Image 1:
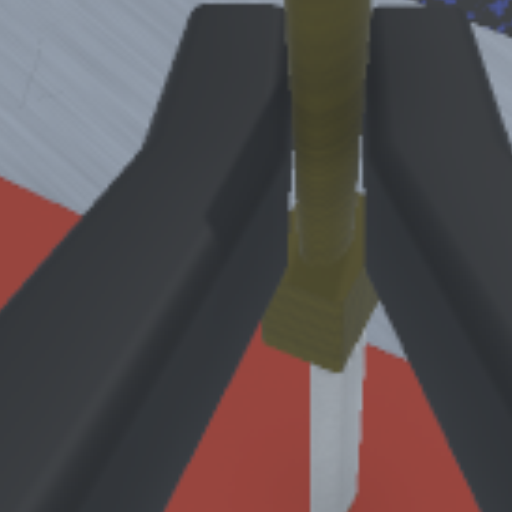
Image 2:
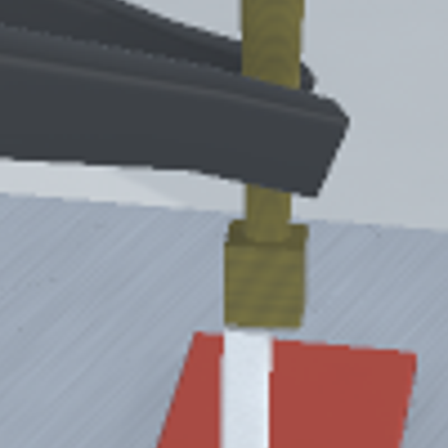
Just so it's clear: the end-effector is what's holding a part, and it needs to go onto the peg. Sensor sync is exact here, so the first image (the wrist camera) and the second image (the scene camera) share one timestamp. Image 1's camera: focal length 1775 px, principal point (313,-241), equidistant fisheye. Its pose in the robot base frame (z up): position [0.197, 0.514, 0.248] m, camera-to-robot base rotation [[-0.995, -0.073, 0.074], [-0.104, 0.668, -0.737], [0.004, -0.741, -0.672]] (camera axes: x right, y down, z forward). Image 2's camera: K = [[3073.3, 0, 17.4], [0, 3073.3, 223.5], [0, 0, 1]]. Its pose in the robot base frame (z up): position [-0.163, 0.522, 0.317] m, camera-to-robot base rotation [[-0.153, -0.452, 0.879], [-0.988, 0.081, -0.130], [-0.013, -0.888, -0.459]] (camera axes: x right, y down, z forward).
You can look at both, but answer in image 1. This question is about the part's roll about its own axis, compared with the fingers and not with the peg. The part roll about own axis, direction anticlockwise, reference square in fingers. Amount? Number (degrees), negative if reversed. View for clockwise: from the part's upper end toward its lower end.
-24

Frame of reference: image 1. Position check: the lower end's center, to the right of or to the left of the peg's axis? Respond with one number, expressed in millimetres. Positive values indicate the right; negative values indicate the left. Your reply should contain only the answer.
-1

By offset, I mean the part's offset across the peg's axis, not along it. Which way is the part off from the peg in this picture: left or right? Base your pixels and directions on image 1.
left

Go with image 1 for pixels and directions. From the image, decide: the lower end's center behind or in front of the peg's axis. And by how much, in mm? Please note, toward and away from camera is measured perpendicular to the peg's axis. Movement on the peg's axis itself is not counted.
behind, 3 mm

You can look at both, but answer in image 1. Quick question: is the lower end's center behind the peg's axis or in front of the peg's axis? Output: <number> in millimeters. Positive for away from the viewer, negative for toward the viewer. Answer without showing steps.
3

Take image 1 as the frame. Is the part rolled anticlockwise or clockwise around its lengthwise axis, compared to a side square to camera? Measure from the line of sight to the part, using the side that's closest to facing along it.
clockwise

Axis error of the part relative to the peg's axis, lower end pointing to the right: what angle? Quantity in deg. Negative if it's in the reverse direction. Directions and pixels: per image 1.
0
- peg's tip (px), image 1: (338,344)
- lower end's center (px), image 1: (325,312)
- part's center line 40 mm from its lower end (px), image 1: (328,34)
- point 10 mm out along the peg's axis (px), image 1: (339,288)
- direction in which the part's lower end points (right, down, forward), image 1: [0.00, 0.74, 0.67]
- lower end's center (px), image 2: (264,315)
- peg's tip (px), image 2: (247,326)
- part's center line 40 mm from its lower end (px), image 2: (271,53)
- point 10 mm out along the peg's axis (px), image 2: (248,263)
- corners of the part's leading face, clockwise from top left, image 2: (229,299), (306,304), (300,331), (222,325)
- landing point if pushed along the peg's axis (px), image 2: (264,319)
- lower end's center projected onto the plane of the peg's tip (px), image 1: (325,316)
